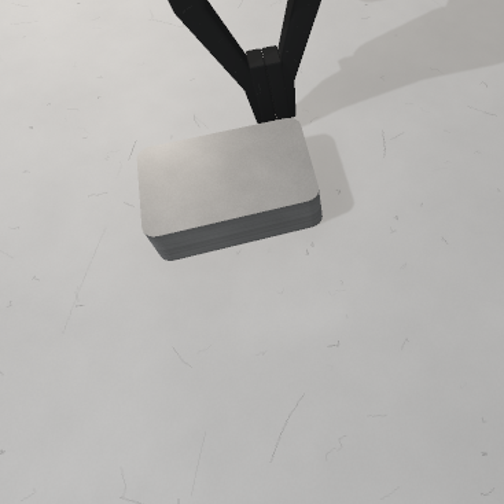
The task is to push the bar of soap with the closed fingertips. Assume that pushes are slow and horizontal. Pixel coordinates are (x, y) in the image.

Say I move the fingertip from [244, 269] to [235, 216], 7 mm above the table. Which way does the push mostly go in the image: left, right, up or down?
up

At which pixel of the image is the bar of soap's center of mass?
[231, 187]

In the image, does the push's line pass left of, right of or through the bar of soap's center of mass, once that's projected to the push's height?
Through it

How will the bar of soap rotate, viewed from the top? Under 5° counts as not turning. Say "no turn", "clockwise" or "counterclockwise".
no turn
